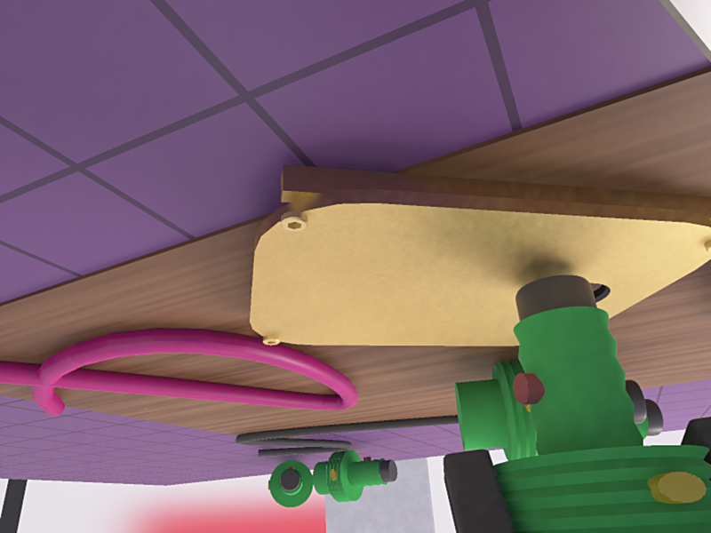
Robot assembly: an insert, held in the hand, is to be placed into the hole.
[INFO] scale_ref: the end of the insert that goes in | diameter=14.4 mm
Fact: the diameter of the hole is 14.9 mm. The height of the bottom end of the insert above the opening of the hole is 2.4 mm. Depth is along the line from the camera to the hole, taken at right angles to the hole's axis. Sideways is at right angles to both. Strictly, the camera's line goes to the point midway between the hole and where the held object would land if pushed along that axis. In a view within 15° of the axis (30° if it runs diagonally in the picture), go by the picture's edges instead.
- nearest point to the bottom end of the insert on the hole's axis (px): x=573, y=308
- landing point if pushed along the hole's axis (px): x=549, y=279
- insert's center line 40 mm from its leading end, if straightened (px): x=604, y=511
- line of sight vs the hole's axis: 70.6°
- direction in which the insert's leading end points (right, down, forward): [-0.04, -0.89, 0.45]
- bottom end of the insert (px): x=551, y=290
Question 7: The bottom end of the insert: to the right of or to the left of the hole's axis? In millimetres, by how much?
left, 3 mm
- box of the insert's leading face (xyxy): [516, 274, 588, 303]
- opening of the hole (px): x=570, y=298
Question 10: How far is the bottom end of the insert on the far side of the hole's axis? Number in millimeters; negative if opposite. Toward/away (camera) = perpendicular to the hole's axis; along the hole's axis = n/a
-14
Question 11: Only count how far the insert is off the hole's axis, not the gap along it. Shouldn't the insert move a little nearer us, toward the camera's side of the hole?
No
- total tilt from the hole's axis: 1.4°
